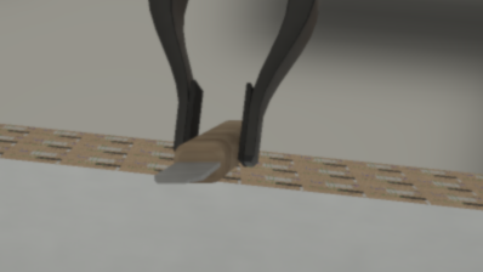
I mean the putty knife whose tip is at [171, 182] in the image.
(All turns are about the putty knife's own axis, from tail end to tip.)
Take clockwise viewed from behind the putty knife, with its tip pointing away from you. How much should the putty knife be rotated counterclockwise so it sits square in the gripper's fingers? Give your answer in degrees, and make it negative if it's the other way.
5.7

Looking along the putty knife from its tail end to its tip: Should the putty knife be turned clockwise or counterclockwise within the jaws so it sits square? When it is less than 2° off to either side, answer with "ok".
Counterclockwise

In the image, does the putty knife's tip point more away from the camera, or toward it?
Toward

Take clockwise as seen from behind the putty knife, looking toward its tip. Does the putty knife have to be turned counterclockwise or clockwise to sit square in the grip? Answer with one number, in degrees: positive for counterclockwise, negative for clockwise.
5.7

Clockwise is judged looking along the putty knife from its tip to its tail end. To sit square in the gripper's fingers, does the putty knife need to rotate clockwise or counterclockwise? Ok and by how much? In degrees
Clockwise, 5.7°
